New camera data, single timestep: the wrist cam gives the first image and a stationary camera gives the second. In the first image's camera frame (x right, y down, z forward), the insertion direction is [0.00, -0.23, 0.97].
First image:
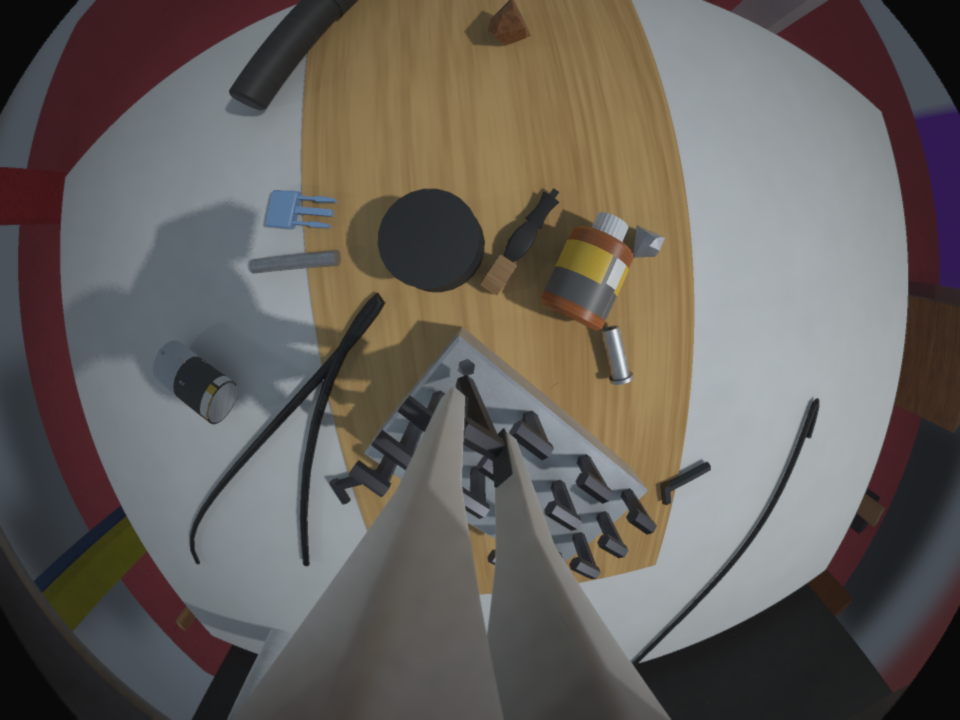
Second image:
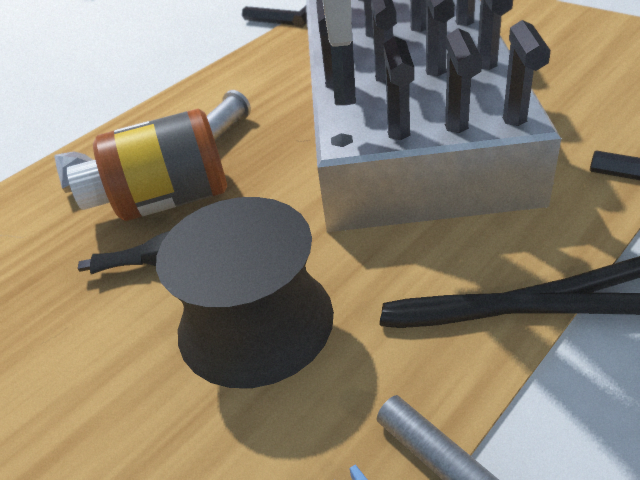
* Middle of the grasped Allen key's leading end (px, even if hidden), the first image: (464, 382)
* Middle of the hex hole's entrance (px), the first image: (466, 367)
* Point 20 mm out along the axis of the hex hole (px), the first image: (464, 380)
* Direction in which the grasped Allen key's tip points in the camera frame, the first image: [-0.25, -0.47, 0.85]
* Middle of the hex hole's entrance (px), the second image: (341, 140)
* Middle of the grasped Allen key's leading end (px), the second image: (345, 103)
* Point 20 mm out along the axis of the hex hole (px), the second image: (336, 88)
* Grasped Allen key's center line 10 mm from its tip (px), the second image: (343, 72)
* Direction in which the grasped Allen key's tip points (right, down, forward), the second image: [0.08, 0.92, 0.37]
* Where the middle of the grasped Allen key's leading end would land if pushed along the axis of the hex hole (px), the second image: (348, 136)
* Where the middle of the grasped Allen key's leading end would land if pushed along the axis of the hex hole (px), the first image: (465, 373)
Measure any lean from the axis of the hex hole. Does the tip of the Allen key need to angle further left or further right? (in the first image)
Further right
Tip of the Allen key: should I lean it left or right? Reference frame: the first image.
Right.
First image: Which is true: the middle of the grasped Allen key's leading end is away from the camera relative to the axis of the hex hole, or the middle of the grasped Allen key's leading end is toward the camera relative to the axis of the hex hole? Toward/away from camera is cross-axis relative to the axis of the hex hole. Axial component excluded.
Away
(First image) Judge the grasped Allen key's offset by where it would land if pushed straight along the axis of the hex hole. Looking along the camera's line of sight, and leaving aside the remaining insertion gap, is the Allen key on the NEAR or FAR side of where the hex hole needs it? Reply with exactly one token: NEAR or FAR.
FAR
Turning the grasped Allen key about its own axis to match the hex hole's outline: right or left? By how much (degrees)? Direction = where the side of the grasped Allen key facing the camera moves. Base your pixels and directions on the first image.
3° left
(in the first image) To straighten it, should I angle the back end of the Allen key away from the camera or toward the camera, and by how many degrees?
Toward the camera, 13 degrees
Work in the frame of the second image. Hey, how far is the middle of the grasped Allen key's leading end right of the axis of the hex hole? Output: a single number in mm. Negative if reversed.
2
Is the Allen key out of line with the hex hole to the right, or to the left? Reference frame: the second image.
right
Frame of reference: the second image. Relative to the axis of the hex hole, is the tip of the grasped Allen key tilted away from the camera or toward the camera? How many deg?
21° toward
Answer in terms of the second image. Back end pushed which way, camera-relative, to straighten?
Toward the camera.
